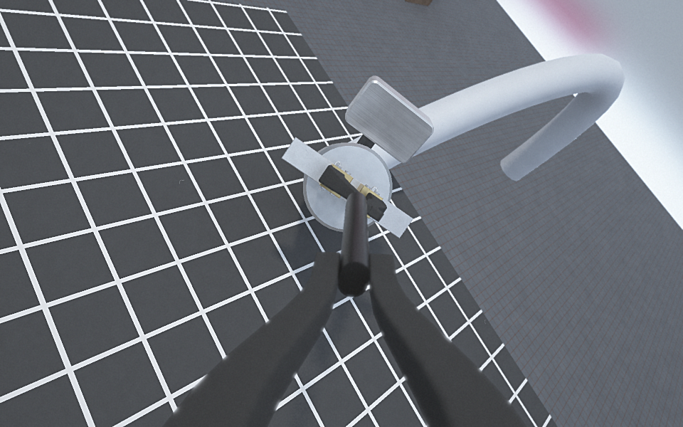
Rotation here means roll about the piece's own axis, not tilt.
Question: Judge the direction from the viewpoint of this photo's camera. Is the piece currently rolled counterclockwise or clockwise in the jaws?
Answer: Clockwise
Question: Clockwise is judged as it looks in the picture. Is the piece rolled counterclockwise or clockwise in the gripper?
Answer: Clockwise
